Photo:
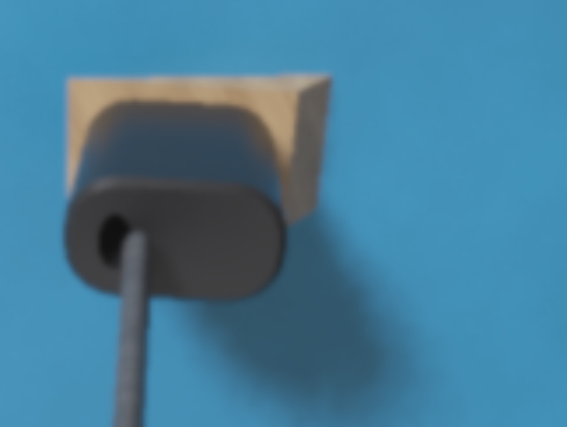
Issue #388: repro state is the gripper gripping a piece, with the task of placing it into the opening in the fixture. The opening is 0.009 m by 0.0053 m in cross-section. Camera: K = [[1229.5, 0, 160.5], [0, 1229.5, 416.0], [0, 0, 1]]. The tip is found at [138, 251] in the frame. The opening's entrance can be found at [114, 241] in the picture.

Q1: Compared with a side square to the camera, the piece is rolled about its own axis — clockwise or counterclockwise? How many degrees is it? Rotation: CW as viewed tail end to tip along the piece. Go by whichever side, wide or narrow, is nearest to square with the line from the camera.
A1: counterclockwise, 1 deg
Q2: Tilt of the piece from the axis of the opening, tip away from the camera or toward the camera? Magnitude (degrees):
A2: toward, 21 deg
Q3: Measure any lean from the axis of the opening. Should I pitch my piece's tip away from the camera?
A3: Yes.
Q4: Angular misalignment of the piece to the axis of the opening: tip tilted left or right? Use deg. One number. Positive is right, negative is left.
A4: -3
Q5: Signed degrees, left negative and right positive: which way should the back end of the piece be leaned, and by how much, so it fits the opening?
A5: -3°
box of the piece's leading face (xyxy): [123, 232, 152, 270]
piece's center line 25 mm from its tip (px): [131, 383]
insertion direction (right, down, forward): [0.03, -0.52, 0.85]
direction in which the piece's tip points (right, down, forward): [0.03, -0.80, 0.60]
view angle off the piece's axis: 46 deg
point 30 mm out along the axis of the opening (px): [100, 335]
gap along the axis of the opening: 0.0025 m
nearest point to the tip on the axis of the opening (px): [113, 248]
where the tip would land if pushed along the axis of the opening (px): [138, 244]
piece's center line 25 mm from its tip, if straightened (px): [129, 330]
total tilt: 22 deg
